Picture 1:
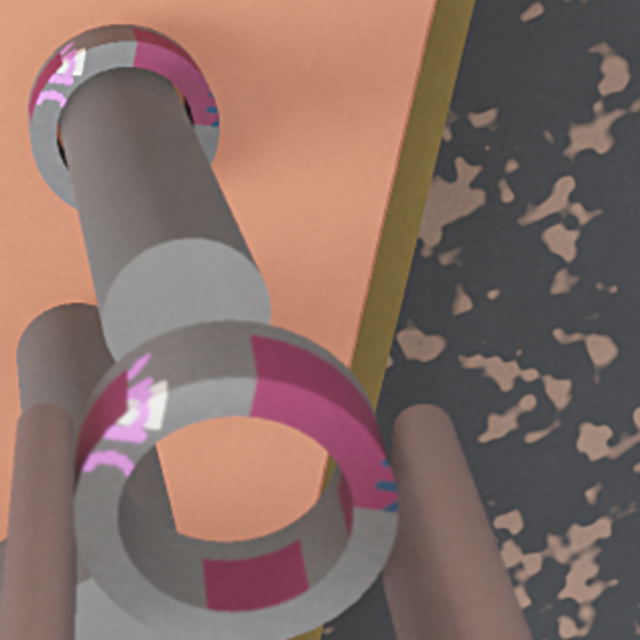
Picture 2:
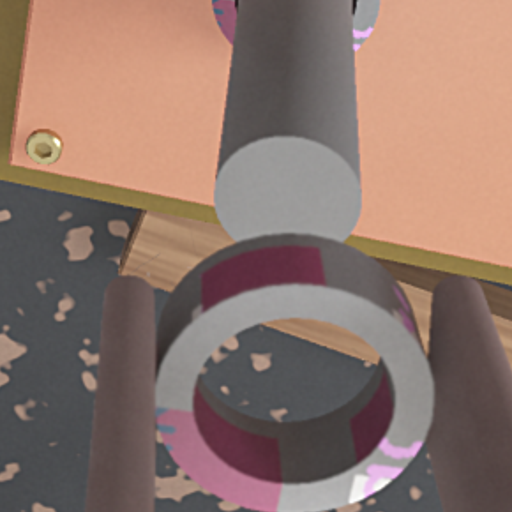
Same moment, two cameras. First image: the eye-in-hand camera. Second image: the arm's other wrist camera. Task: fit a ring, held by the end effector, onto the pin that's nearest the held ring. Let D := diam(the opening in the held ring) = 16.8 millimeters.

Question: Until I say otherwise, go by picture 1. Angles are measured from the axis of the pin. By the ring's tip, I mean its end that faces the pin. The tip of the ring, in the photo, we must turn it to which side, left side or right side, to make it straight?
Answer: left
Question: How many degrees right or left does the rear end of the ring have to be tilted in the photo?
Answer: 7° right.
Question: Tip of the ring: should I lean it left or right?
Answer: Left.
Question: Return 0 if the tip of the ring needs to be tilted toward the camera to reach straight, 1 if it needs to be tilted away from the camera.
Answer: 1
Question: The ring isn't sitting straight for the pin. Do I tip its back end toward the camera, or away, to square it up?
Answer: Toward
